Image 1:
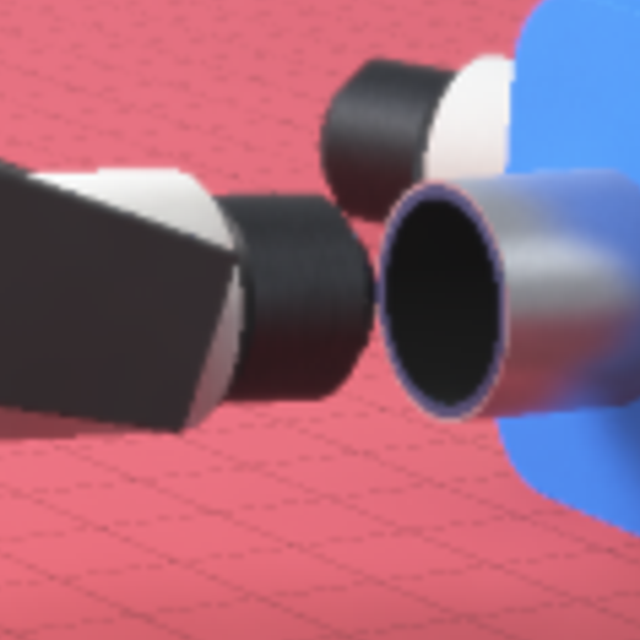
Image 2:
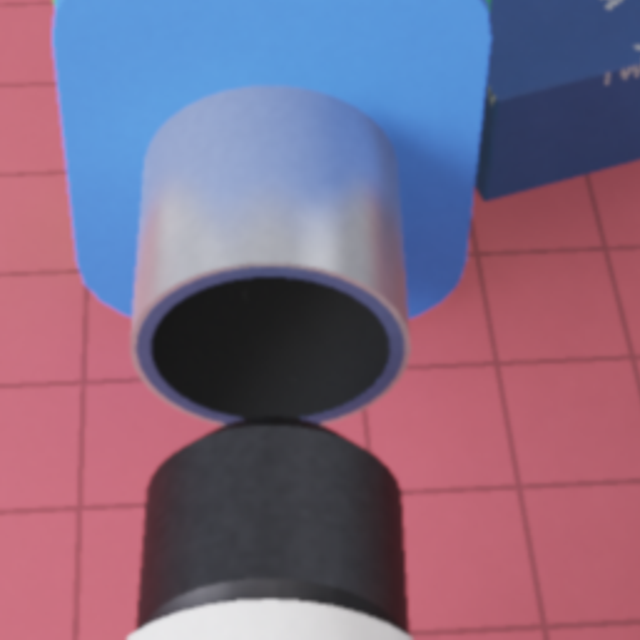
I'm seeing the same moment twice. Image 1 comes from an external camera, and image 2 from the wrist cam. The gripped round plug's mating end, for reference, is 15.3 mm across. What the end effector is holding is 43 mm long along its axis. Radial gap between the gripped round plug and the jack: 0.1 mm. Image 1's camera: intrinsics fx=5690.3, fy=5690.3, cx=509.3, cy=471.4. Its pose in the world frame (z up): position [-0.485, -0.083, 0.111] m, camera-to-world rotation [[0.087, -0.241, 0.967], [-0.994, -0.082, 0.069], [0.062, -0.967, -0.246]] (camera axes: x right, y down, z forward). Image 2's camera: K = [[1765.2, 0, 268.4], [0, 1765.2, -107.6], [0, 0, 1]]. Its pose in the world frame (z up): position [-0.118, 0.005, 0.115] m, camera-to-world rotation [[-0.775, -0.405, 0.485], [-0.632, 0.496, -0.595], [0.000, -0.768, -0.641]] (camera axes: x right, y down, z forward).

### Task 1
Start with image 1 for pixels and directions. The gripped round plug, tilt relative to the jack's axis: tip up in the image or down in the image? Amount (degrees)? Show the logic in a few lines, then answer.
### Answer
Tip at (337, 295)
10 mm back along its center line: (220, 299)
If it were straight, that would be at (220, 305)
The difference has a component of 5.3 px up in the image
At about 13.86 px/mm, that's 5.3 / 13.86 = 0.4 mm
Its rear end leans asin(0.4 / 10) = 2° that way, so its tip points down in the image
Answer: Down, 2°
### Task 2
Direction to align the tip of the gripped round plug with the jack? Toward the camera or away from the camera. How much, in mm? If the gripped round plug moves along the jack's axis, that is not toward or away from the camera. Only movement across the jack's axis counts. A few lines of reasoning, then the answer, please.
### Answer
Image 1: tip at (337, 295), jack at (441, 301)
Image 2: tip at (274, 469), jack at (270, 350)
Let g be the gap along the axis, d the offset away from image 1's camera, and s the offset downward in image 1
s ≈ -1.1 mm
In image 1 it looks 7.6 mm out along the axis: 0.84 g + 0.55 d = 7.6
In image 2 it looks 0.3 mm across the axis (right is positive): -0.97 d + 0.26 s = 0.3
Solving: g = 9.4 mm, d = -0.6 mm
Answer: Away, 0.6 mm
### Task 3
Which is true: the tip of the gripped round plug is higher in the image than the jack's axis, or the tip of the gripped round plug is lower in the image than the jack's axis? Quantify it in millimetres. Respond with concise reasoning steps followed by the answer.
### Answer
Tip at (337, 295), jack at (441, 301)
Gap along the axis ≈ 9.4 mm
Pushed straight in, it lands at (444, 286)
Its miss has a component of 14.9 px up in the image
Scale that way ≈ 13.5 px/mm
Offset = 14.9 / 13.5 = 1.1 mm
Answer: Higher, 1.1 mm
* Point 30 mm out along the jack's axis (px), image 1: (90, 331)
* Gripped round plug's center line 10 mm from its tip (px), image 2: (272, 626)
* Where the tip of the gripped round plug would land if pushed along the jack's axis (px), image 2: (274, 339)
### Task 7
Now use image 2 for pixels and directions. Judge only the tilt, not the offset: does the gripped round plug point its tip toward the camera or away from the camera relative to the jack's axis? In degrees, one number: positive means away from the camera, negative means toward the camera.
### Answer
2
